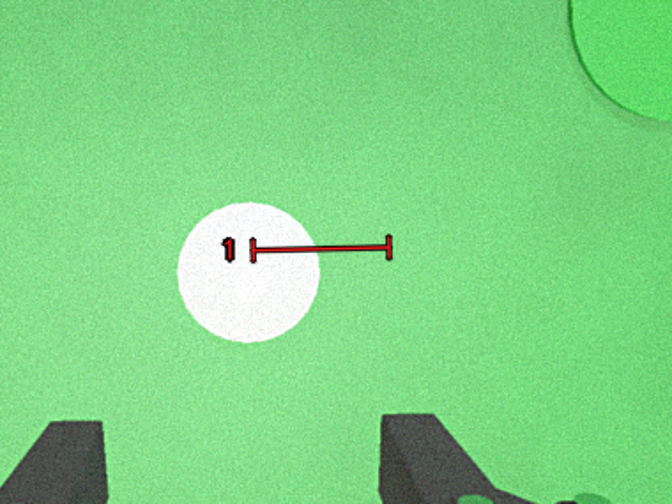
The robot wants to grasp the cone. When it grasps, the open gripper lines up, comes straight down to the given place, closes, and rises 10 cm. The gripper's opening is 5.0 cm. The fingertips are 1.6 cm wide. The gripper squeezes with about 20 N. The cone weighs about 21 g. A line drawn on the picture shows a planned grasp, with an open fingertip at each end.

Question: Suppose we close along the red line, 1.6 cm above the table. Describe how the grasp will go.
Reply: A finger hits the cone on the way in.
